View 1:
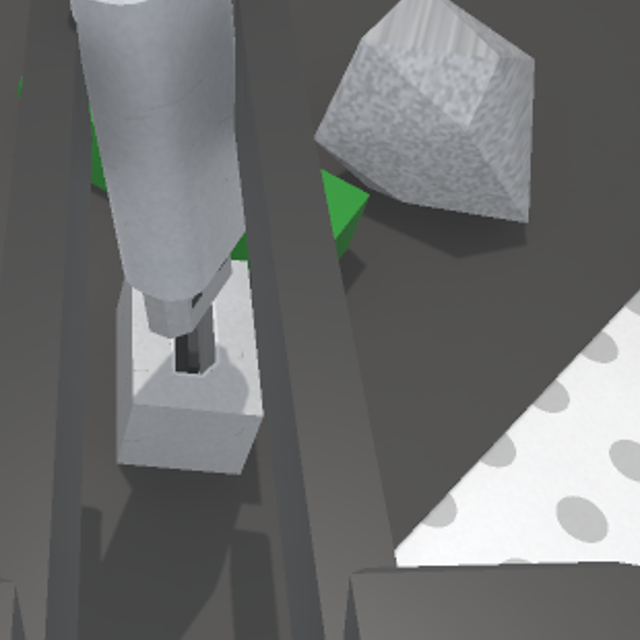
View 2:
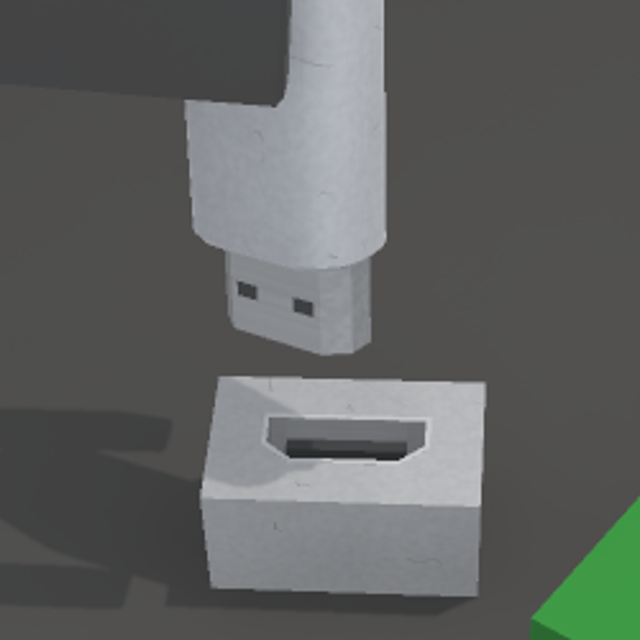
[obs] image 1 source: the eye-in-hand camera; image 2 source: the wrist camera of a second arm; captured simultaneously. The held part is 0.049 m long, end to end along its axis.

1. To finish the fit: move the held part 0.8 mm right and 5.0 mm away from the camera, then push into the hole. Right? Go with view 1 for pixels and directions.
No. Tilt the held part's tail end 16 deg right and 5 deg away from the camera, pivoting on its bottom. Roll it 32 deg counterclockwise, as seen from its tail end. Then make that move, and push it straight in.
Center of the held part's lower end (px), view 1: (196, 297)
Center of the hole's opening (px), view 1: (193, 328)
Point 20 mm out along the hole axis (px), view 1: (227, 218)
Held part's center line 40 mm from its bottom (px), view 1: (157, 29)
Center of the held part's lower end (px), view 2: (292, 333)
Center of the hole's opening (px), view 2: (345, 439)
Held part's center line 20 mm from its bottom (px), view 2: (284, 115)
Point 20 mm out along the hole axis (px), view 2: (338, 273)
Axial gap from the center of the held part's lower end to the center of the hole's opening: 11.0 mm
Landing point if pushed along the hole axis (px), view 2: (298, 421)
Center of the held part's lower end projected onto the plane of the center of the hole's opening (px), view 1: (178, 355)
